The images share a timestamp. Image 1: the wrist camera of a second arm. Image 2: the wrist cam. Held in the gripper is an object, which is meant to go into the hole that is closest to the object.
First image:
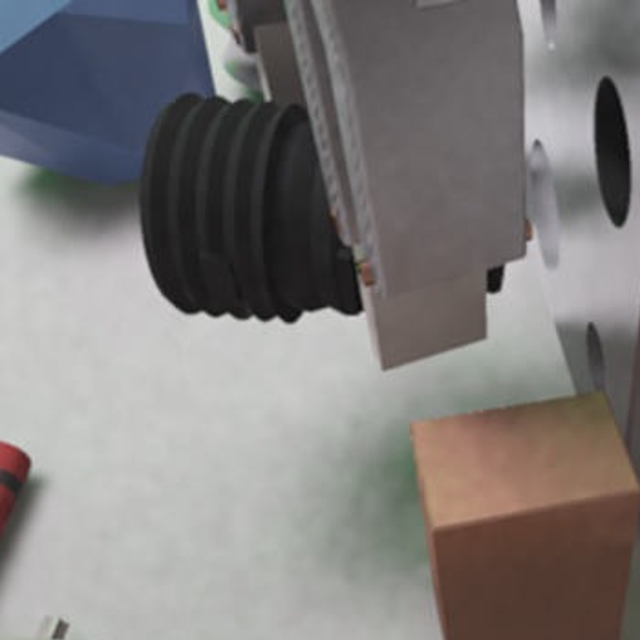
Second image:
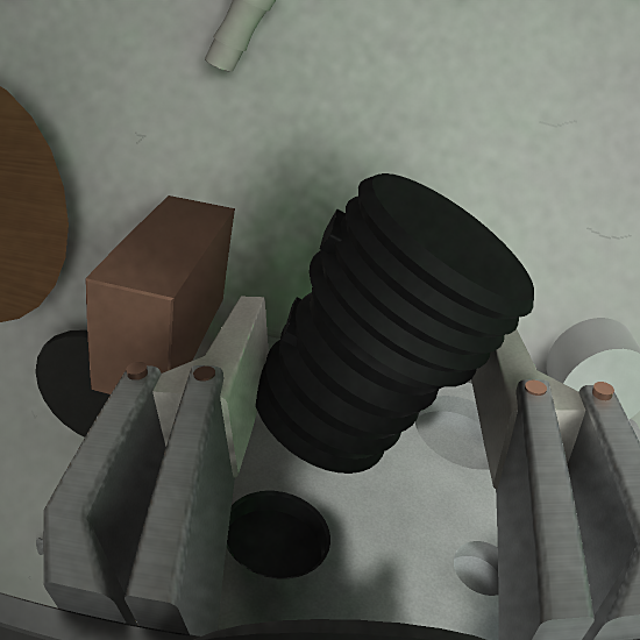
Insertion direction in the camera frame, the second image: [-0.25, 0.82, 0.51]

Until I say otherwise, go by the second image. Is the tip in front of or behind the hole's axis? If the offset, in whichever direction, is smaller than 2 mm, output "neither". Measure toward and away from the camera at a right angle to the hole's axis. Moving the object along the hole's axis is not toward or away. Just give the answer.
Behind

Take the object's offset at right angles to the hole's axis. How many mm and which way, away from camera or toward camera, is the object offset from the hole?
20.9 mm away from the camera.
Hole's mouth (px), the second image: (276, 532)
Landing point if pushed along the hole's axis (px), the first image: (602, 226)
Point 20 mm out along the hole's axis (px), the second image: (288, 487)
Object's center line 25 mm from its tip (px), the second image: (353, 368)
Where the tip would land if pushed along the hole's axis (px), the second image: (294, 480)
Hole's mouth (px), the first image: (611, 154)
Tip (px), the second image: (308, 428)

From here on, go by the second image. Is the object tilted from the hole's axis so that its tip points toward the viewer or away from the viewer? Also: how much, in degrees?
1° away
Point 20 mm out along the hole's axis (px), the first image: (516, 162)
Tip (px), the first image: (504, 237)
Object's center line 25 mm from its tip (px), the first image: (389, 226)

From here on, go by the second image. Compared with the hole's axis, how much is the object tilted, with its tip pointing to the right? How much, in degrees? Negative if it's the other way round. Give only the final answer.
-17

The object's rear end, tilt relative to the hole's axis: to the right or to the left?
Right
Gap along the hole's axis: 22.4 mm
